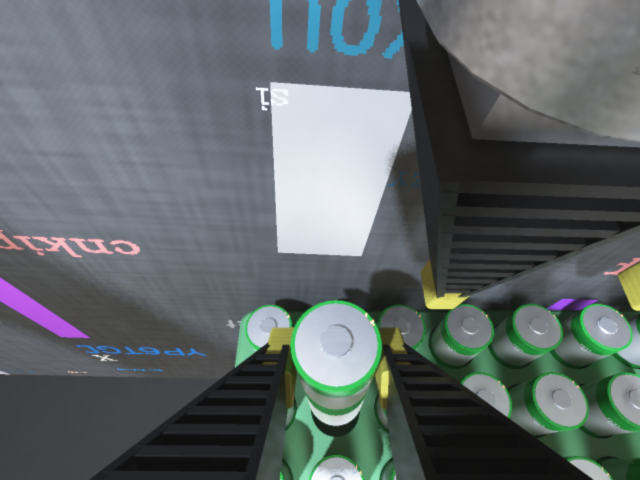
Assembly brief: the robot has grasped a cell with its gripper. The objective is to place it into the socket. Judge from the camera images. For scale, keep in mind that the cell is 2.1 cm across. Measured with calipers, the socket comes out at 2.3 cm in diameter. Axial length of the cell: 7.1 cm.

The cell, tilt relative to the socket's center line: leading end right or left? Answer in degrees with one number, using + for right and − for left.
0.2

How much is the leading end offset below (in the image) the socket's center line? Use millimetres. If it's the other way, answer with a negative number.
-0.3

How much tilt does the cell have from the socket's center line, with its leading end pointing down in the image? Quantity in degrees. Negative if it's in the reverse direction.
0.1
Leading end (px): (335, 395)
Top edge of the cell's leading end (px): (334, 367)
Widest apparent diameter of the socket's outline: 54 px
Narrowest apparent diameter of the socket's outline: 49 px
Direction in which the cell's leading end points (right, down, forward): [0.03, 0.54, 0.84]

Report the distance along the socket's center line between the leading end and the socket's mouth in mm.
Can't tell exactly when looking along the axis: probably 24 to 44 mm. A side view would settle it.
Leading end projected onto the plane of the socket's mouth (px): (335, 408)
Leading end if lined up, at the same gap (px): (335, 395)
